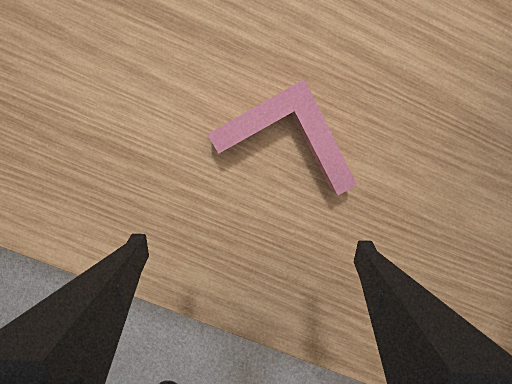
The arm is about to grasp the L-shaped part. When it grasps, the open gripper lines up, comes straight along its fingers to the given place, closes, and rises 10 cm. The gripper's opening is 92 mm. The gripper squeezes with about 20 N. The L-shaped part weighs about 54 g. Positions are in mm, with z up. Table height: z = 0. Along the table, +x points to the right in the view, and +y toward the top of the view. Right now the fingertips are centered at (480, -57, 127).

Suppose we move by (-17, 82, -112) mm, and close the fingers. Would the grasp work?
No.
